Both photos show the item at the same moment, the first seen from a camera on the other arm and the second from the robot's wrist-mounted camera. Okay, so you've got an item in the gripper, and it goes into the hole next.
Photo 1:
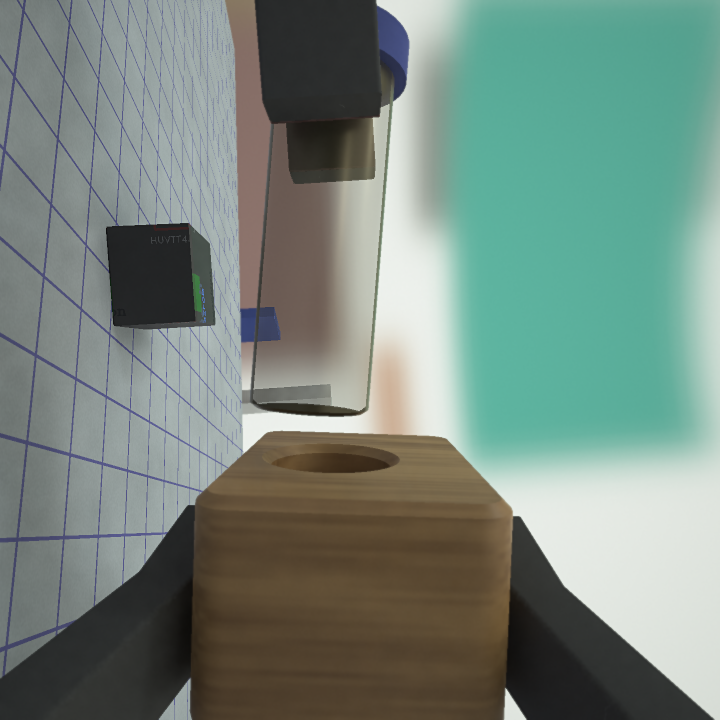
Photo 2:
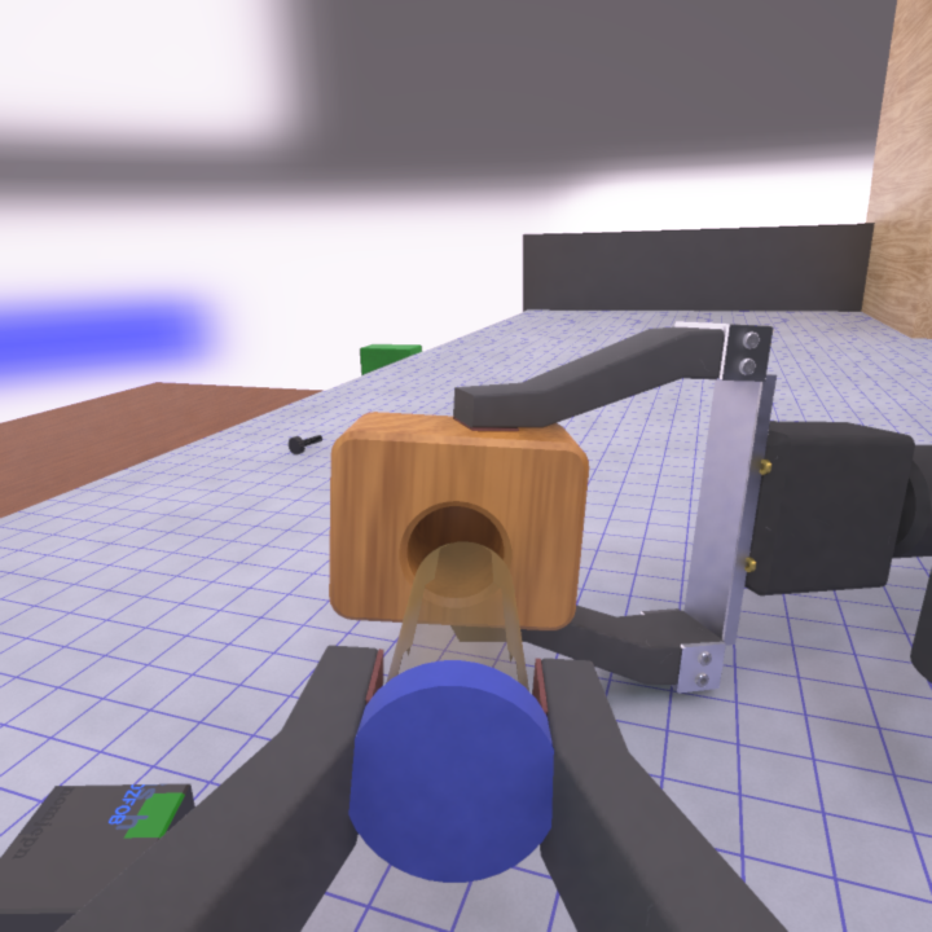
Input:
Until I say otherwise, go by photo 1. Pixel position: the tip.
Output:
[309, 409]
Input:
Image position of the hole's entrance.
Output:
[331, 456]
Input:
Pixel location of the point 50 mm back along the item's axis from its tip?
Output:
[326, 187]
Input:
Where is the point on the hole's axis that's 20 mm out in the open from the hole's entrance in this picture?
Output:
[334, 370]
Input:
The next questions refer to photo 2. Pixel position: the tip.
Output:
[463, 589]
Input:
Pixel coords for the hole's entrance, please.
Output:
[455, 555]
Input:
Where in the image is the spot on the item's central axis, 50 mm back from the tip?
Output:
[458, 680]
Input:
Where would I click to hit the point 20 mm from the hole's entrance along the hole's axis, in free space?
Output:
[454, 583]
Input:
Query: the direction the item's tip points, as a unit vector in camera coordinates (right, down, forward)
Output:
[0.02, -0.17, 0.98]
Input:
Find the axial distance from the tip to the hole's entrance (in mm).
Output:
11.1 mm
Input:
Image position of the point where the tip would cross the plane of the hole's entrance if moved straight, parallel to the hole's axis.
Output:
[463, 573]
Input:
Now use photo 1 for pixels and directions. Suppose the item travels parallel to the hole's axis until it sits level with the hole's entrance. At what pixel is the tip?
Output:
[307, 458]
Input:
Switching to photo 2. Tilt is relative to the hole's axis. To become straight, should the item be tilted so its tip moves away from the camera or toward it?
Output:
It should be tilted so its tip moves toward the camera.
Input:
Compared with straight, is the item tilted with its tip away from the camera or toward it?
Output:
It's tilted with its tip away from the camera.
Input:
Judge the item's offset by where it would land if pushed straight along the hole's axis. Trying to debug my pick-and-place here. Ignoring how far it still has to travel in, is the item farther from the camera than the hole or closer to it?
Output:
Farther
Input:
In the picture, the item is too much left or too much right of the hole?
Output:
Too much right
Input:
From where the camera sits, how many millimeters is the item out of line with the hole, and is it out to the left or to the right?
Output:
2.5 mm, to the right
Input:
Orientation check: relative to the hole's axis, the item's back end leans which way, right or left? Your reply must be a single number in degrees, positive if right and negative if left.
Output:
-1
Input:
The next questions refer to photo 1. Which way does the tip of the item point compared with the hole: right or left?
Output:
Left
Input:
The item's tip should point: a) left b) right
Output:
b
